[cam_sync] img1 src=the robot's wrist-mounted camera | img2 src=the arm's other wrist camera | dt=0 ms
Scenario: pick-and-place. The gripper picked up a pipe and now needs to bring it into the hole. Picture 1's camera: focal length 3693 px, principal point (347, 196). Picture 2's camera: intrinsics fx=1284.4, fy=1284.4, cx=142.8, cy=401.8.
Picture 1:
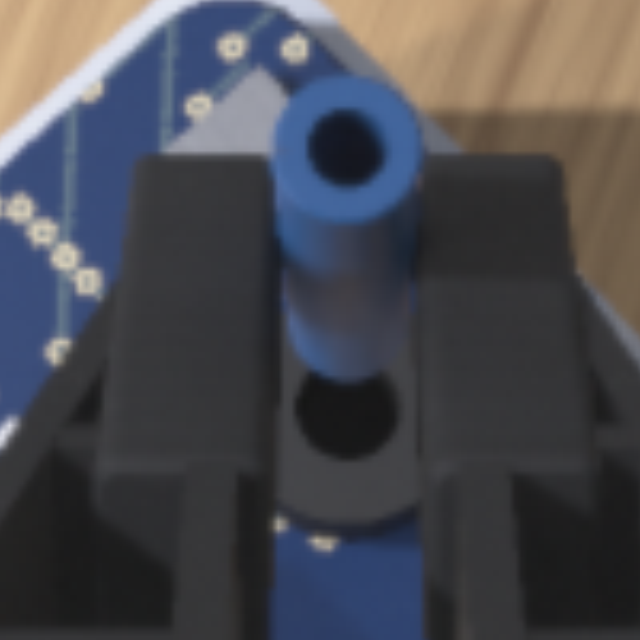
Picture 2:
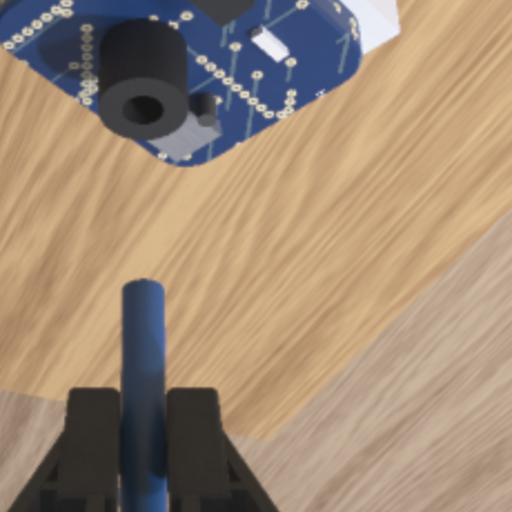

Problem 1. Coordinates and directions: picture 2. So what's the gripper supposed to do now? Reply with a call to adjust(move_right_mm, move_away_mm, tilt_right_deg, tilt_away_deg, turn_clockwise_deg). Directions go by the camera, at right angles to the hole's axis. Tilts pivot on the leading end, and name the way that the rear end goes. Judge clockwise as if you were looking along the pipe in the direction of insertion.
adjust(0.0, 0.0, 0, 0, 0)
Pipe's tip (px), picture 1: (348, 321)
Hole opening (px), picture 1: (348, 407)
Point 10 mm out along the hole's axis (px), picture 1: (348, 386)
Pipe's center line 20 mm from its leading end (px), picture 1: (347, 260)
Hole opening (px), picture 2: (143, 110)
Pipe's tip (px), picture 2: (143, 291)
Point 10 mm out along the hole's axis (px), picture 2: (143, 157)
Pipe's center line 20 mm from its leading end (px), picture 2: (143, 406)
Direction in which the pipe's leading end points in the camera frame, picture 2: [0.00, -0.87, 0.49]
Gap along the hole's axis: 35.9 mm
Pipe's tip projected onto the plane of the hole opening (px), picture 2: (143, 110)
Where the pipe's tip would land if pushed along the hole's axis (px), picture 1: (348, 407)
